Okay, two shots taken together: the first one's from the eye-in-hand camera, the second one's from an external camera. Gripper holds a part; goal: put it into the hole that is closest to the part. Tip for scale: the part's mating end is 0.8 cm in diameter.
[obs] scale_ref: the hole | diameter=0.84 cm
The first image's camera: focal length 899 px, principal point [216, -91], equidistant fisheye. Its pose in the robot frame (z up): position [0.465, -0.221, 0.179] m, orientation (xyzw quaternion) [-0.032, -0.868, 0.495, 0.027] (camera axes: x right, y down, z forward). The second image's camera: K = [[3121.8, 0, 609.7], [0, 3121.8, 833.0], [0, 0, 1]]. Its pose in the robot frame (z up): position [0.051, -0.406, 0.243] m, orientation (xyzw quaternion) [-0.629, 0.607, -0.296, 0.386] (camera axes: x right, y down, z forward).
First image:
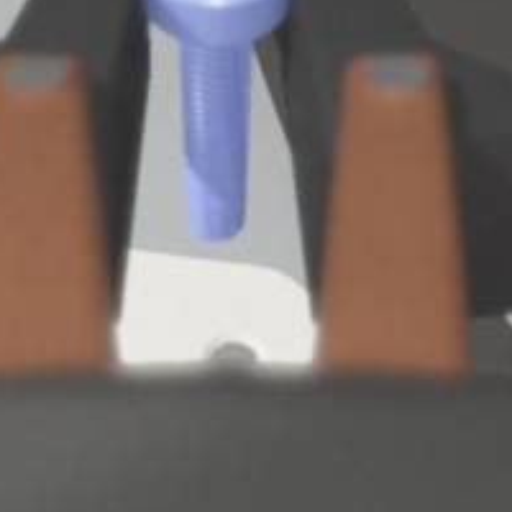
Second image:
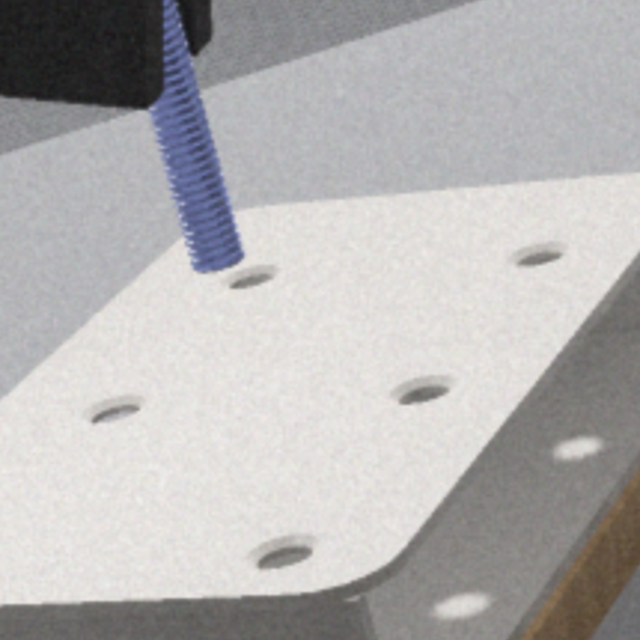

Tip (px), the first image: [216, 219]
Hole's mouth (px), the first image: [235, 359]
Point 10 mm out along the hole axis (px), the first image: [236, 335]
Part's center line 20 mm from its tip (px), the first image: [216, 126]
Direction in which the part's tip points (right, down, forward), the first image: [0.00, 0.80, 0.60]
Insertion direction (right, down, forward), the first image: [0.00, 0.80, 0.60]
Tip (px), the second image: [219, 263]
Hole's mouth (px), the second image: [283, 551]
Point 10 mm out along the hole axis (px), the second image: [265, 490]
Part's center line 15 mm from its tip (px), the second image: [190, 161]
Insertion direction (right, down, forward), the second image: [0.20, 0.85, 0.49]
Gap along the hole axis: 44 mm
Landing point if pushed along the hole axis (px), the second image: [296, 540]
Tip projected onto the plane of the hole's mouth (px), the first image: [216, 353]
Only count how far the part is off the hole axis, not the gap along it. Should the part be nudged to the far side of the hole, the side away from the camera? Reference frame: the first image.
No
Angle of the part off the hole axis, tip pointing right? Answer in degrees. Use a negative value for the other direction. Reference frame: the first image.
0.0
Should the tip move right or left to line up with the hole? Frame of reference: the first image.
Right
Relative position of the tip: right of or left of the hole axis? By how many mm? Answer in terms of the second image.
2 mm right
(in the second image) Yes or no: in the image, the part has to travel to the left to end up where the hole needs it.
Yes
